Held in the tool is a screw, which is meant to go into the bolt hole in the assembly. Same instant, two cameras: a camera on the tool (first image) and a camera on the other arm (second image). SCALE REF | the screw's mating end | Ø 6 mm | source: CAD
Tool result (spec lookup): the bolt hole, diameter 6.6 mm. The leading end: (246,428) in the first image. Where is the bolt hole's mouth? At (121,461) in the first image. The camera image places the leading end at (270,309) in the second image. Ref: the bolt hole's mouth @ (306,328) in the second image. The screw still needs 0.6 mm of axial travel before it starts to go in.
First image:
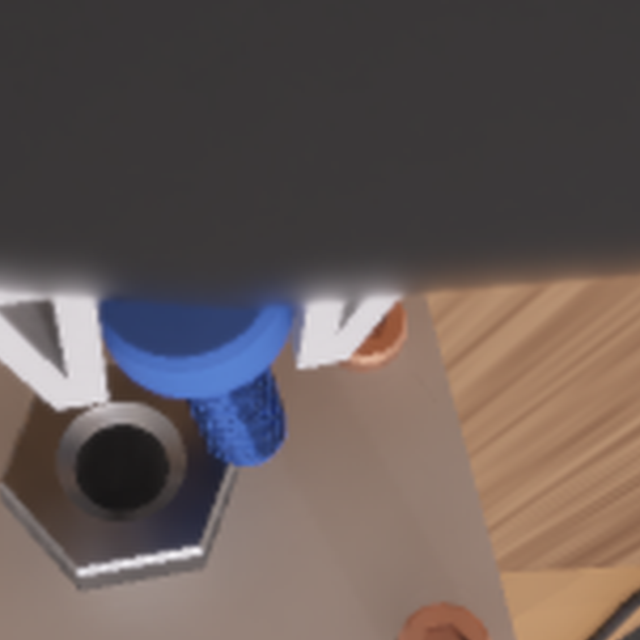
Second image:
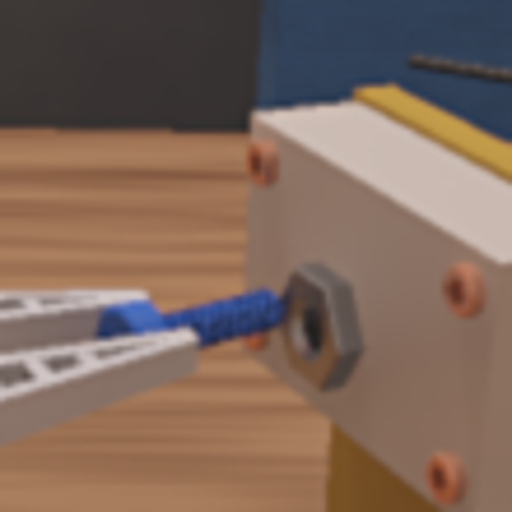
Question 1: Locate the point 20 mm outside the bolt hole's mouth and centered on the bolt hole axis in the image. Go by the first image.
(105,336)
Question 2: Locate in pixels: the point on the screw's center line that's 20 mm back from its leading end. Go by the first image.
(198,310)
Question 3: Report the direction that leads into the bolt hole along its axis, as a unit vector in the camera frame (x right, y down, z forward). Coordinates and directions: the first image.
[-0.05, 0.33, 0.94]
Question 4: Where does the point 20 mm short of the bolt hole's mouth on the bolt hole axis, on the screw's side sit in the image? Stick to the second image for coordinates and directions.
(170,352)
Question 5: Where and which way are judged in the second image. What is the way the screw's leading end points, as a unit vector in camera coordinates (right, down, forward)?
[0.74, -0.21, 0.64]
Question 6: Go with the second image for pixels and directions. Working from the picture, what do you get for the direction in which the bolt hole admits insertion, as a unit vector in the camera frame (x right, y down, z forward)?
[0.84, -0.15, 0.52]
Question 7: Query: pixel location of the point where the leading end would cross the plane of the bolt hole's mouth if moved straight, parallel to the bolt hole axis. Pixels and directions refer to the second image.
(273,308)
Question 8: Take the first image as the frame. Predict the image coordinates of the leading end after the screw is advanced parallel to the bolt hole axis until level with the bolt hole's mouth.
(246,432)
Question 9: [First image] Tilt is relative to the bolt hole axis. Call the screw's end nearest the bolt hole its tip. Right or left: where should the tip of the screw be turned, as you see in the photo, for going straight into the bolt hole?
left
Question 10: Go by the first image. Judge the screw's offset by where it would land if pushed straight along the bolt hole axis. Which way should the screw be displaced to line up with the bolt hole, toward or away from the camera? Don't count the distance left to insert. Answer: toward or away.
toward
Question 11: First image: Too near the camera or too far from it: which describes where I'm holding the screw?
Too far from it.
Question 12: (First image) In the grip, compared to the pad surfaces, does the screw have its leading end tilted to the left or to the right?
Right
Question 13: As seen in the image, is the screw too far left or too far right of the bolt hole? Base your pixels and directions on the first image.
Too far right
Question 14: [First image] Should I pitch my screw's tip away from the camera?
No.
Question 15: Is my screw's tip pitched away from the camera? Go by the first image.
Yes.
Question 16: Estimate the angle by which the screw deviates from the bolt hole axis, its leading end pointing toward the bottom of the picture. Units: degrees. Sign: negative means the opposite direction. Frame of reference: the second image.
-4
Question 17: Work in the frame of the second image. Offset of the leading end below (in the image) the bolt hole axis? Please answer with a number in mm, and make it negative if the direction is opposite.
-3
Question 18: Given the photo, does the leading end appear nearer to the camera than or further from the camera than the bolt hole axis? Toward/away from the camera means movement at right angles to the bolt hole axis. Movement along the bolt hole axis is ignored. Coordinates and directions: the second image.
Further
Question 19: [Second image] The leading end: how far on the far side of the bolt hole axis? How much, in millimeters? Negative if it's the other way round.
8
